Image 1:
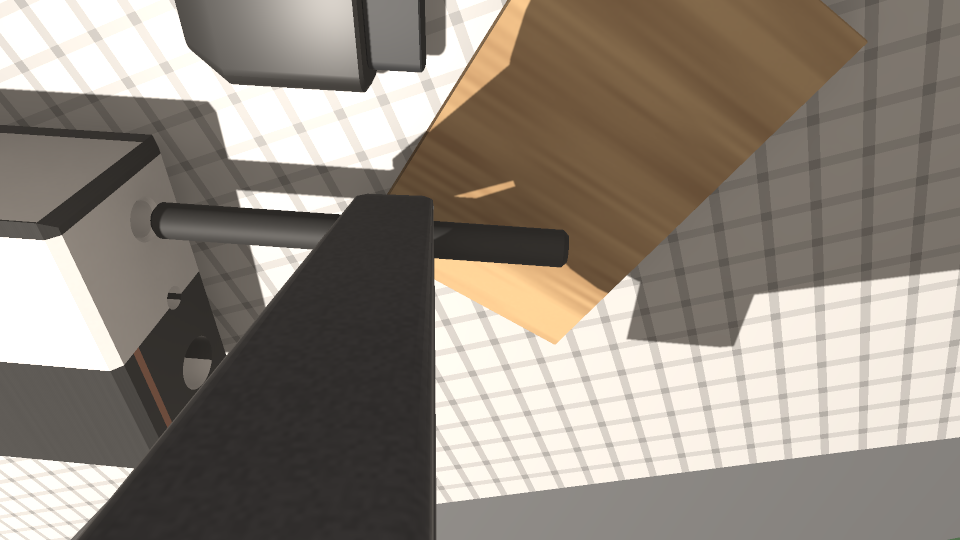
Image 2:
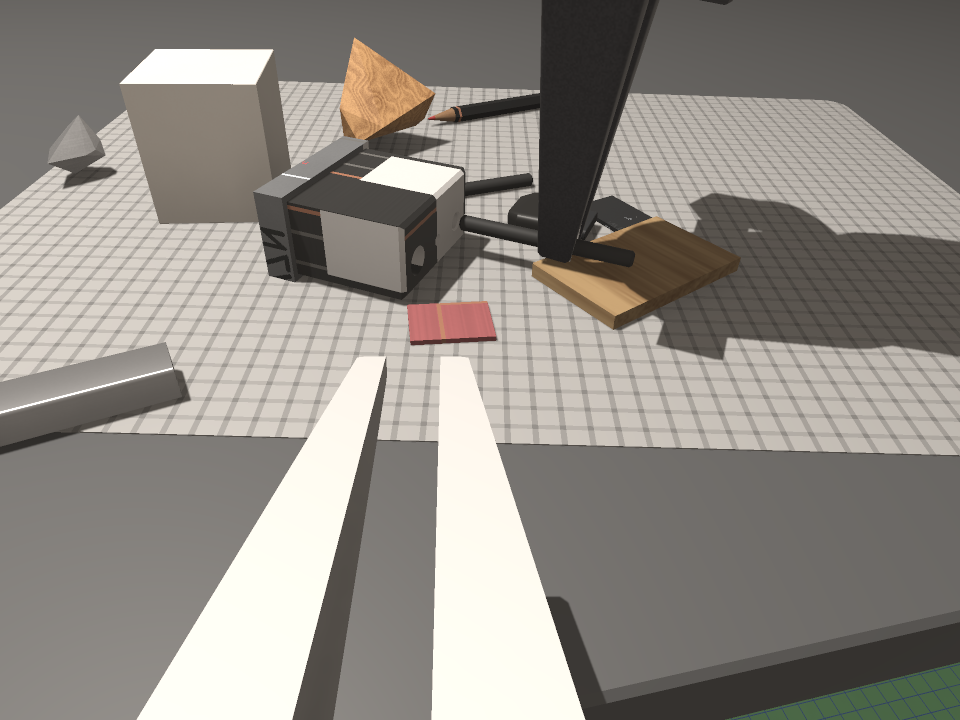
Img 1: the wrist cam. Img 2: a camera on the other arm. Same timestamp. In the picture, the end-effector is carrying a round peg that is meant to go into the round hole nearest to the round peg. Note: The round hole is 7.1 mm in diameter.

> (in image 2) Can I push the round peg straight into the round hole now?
Yes. It's lined up and straight, so slide it straight in.
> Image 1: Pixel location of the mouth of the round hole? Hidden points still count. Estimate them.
(145, 219)
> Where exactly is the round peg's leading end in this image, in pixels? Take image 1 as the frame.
(158, 220)
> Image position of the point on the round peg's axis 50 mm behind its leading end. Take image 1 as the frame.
(423, 238)
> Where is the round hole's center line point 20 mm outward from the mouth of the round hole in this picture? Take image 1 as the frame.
(249, 227)
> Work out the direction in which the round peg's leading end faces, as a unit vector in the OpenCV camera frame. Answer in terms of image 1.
[-1.00, -0.07, 0.05]
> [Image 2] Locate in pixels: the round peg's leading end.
(461, 222)
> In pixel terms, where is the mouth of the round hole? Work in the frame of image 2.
(455, 221)
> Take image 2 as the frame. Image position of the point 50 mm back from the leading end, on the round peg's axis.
(571, 246)
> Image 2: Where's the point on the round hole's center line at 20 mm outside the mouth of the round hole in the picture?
(498, 230)
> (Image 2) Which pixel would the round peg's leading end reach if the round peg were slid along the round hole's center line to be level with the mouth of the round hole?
(456, 221)
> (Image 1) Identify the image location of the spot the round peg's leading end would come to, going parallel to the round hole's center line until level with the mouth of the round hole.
(145, 219)
